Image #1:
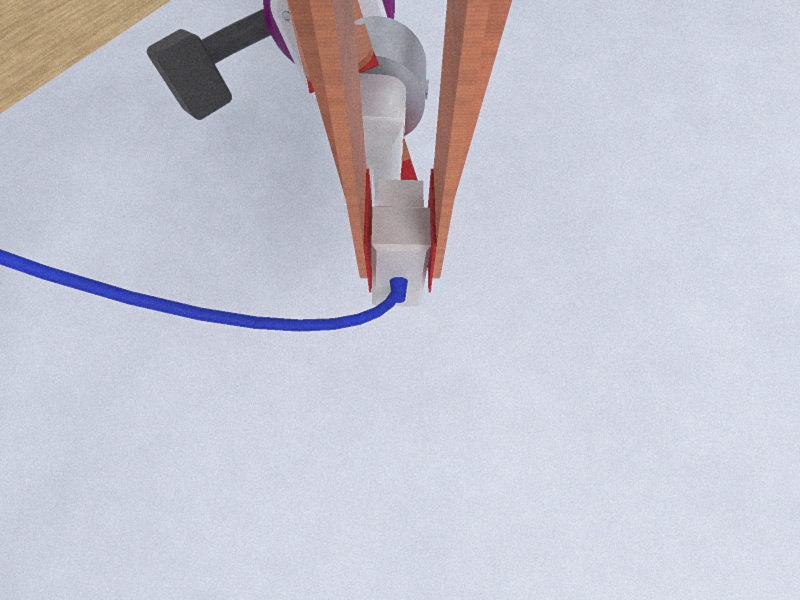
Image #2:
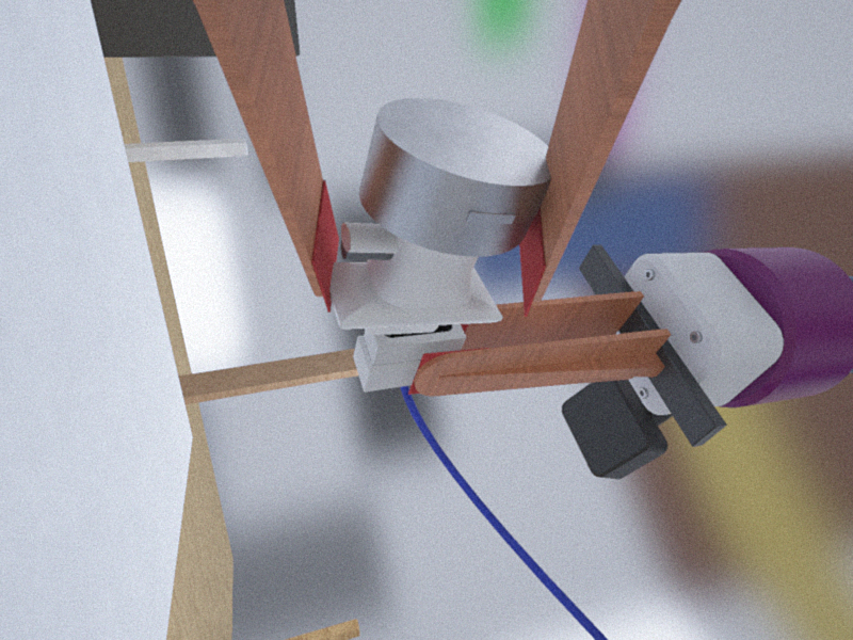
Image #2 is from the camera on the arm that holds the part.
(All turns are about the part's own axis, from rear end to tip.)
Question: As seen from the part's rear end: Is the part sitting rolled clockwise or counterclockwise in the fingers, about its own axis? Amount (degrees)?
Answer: counterclockwise, 21 deg
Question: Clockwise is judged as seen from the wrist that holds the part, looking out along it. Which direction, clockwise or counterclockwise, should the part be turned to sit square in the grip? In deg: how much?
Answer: clockwise, 21 deg
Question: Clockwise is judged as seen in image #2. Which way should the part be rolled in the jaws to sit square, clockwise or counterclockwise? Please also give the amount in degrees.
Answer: clockwise, 21 deg
